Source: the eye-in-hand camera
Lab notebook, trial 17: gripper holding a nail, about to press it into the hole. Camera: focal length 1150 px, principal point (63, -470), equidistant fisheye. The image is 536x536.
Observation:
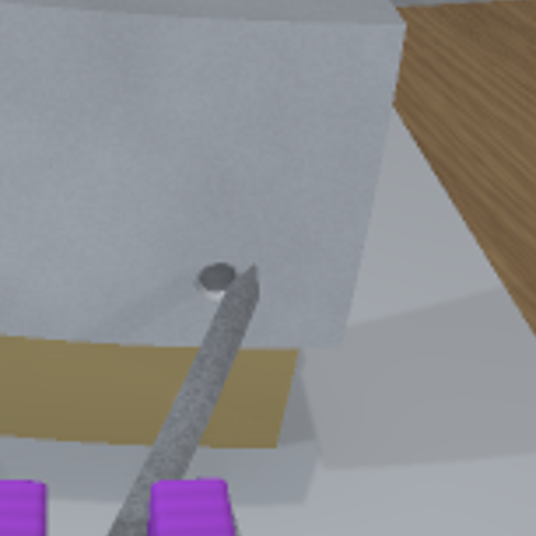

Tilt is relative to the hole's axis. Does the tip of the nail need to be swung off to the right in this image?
No.
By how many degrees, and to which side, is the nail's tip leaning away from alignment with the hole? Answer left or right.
19 degrees, right
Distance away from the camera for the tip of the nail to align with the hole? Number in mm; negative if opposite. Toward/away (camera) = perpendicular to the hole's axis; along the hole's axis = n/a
7.3
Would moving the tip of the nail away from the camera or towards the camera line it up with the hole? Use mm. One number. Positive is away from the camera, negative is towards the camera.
7.3
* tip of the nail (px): (254, 266)
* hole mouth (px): (218, 281)
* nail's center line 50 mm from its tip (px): (136, 527)
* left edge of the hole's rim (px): (200, 284)
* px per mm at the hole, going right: 7.2
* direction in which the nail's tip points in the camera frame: [0.36, 0.01, 0.93]
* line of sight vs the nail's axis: 37 deg
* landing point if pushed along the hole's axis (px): (246, 234)
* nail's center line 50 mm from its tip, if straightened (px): (312, 527)
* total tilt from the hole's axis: 19 deg
